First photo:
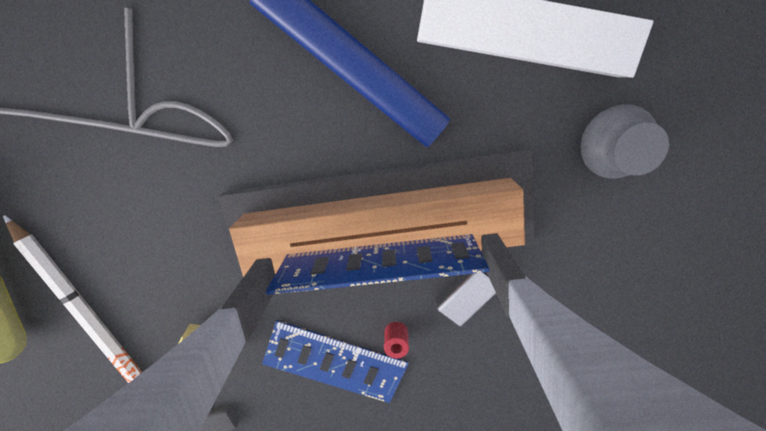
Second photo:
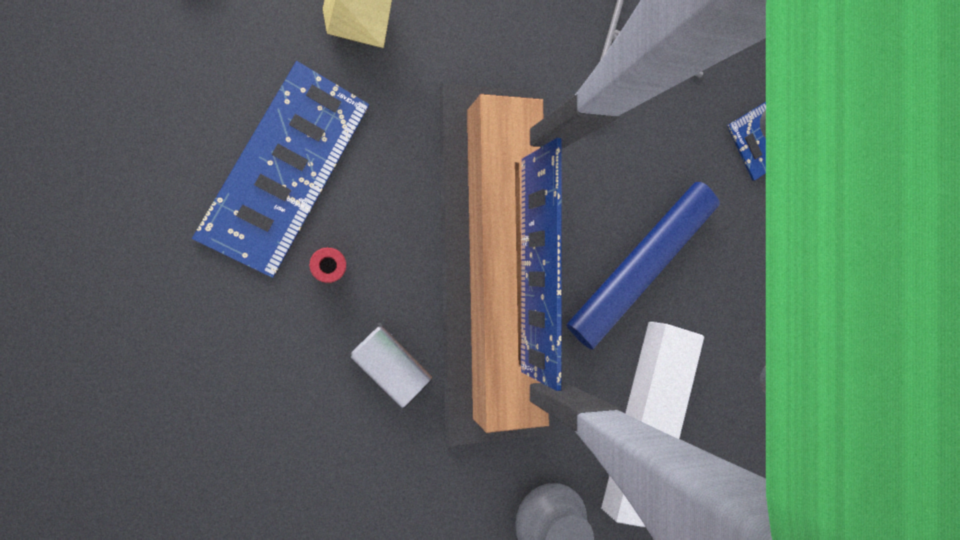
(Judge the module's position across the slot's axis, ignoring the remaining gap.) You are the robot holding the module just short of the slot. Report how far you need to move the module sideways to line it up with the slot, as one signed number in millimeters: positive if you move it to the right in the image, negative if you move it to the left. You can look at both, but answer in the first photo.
-0.9 mm

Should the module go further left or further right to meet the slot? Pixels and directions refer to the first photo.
left

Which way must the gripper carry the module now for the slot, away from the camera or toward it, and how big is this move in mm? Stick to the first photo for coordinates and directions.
Toward the camera, 1.6 mm.

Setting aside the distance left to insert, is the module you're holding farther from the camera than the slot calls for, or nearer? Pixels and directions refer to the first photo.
Farther

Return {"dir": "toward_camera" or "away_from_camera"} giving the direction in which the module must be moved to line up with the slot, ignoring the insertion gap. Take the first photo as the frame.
{"dir": "toward_camera"}
